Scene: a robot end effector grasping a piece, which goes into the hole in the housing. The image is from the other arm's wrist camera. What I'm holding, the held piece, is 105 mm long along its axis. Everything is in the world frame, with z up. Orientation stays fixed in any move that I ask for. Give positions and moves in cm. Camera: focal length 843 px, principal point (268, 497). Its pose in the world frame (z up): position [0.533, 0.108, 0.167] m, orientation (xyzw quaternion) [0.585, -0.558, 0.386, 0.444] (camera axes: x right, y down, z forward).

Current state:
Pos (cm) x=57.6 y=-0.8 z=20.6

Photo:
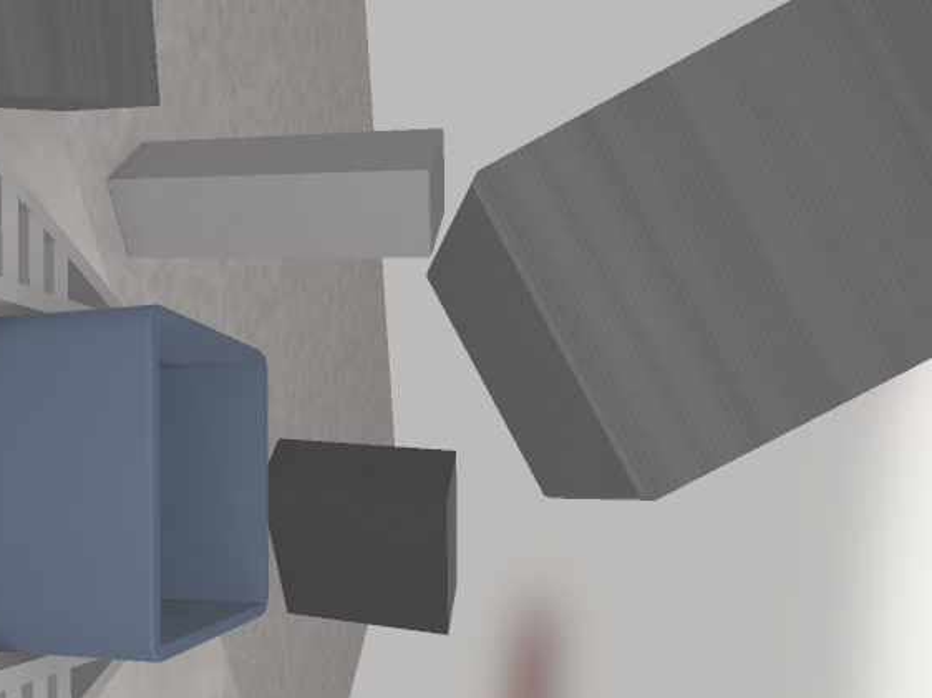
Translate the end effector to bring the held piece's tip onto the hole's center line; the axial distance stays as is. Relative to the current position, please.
x=-1.4 y=-0.3 z=0.1
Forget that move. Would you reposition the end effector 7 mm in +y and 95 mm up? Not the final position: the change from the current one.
x=0.0 y=0.7 z=9.5
